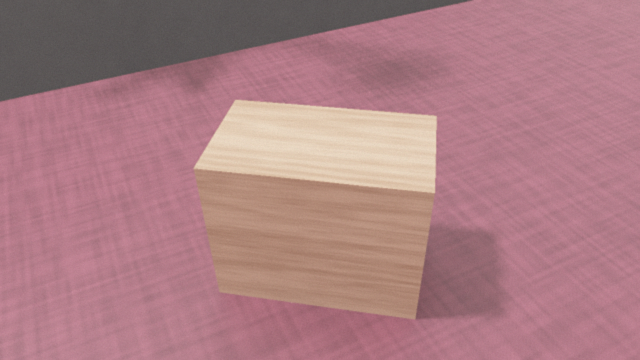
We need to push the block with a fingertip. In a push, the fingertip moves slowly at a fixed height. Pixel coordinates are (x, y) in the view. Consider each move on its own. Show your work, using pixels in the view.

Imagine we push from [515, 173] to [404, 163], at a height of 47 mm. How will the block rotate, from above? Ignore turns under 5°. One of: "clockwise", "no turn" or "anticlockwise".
Center of mass: [323, 207]
The line of the push goes through the center of mass.
That leaves almost no lever to turn it.
Answer: no turn

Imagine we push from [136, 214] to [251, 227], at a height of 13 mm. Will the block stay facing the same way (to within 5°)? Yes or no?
Center of mass: [323, 207]
The line of the push goes through the center of mass.
That leaves almost no lever to turn it.
Answer: Yes

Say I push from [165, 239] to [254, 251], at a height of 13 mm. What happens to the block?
Center of mass: [323, 207]
Looking along the push, its line passes 11 mm right of the center of mass.
Pushing on the right turns it counterclockwise.
Answer: It slides, and turns counterclockwise by about 5° (seen from above).
